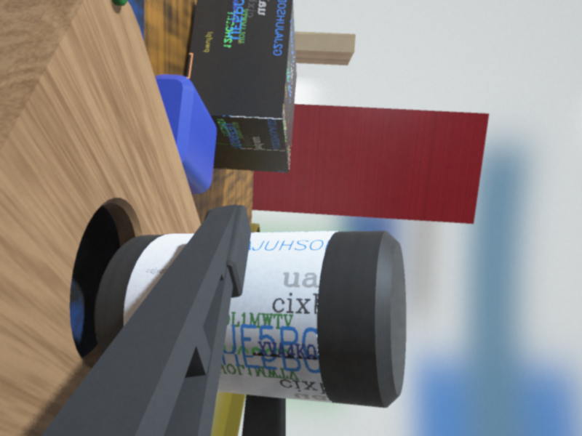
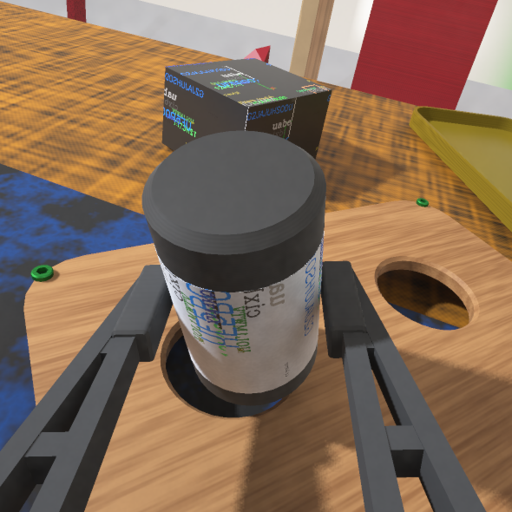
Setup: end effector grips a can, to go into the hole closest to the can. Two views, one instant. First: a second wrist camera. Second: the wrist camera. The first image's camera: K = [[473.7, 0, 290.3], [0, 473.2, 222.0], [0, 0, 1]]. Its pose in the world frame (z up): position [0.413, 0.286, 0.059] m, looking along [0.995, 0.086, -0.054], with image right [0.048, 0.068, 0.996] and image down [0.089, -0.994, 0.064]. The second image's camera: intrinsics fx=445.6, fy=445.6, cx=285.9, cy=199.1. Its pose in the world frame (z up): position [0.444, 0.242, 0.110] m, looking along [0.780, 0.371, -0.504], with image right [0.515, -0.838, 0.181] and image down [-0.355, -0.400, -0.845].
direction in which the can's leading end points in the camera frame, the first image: [-0.95, 0.02, 0.32]
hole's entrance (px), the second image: (232, 354)
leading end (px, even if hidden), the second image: (255, 346)
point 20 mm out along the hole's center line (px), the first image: (207, 288)
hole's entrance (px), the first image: (113, 281)
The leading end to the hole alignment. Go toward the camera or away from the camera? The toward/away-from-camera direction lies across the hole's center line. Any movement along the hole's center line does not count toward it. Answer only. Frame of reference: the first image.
toward
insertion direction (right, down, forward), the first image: [-1.00, -0.06, 0.05]
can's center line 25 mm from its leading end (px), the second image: (247, 284)
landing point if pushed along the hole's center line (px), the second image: (252, 360)
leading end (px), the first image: (138, 306)
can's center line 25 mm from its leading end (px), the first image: (246, 310)
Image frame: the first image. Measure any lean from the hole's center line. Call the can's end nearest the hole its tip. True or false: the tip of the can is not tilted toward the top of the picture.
True
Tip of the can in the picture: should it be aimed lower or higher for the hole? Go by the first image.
higher
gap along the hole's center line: 5.3 mm
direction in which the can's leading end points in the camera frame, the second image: [0.02, 0.74, 0.67]
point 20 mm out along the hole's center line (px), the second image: (243, 295)
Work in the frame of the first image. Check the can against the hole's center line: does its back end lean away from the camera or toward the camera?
toward
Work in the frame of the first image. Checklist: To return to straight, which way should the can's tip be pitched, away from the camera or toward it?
The tip should be pitched 16° toward the camera.
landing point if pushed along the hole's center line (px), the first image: (114, 304)
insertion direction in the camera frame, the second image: [-0.18, 0.84, 0.50]
